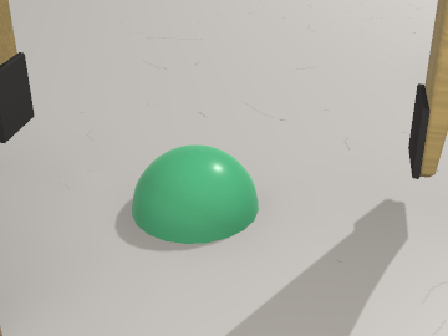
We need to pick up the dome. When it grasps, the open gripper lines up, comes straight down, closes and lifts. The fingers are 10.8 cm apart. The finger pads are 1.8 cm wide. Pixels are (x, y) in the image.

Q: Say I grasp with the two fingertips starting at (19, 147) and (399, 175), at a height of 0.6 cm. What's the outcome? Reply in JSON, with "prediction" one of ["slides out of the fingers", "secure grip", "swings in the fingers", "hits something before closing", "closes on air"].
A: {"prediction": "slides out of the fingers"}
